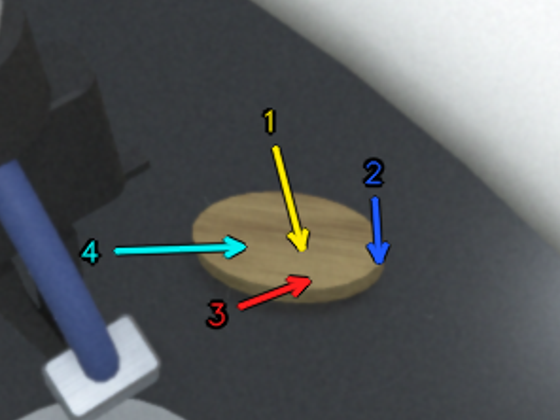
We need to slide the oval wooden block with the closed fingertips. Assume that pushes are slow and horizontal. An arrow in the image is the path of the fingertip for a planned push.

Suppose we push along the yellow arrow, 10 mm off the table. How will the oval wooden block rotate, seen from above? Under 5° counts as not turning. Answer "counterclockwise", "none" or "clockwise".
clockwise
